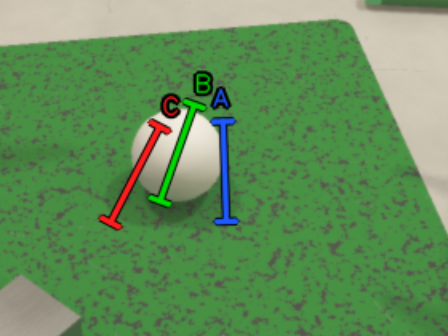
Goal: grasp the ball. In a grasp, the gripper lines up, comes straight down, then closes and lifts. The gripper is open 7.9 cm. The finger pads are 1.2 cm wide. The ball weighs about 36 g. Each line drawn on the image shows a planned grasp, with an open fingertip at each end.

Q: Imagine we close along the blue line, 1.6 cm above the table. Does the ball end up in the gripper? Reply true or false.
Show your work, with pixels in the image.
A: Open fingertips: (226, 221) and (222, 121)
Way in: clear.
The fingers overlap it by 2.3 cm from their tips.
They only catch its edge, so the first finger pushes it aside.
Answer: false
